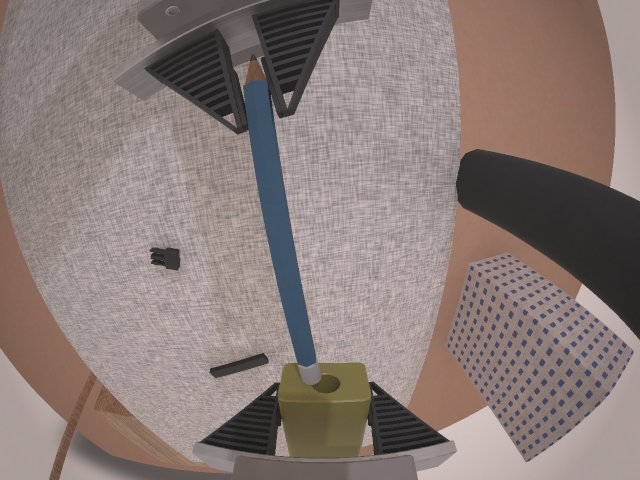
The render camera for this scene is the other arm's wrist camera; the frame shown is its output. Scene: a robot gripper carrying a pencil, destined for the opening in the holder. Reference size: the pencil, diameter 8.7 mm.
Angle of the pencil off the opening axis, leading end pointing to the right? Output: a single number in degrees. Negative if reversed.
+7
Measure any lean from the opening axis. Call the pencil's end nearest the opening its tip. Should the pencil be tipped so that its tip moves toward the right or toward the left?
Its tip should move toward the left.
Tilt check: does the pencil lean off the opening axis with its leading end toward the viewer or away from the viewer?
Away
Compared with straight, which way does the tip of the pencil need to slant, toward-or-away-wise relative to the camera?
Toward the camera
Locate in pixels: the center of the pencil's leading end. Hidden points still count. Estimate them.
[311, 379]
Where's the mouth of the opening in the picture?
[326, 382]
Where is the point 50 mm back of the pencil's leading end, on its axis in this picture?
[289, 281]
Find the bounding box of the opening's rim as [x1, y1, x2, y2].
[312, 373, 339, 392]
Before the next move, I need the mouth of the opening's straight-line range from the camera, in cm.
11.7 cm
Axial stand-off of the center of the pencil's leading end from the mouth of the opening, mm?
1.6 mm
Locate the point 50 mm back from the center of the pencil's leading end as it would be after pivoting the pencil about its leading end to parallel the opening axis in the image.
[308, 276]
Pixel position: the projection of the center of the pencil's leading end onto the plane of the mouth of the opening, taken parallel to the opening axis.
[312, 381]
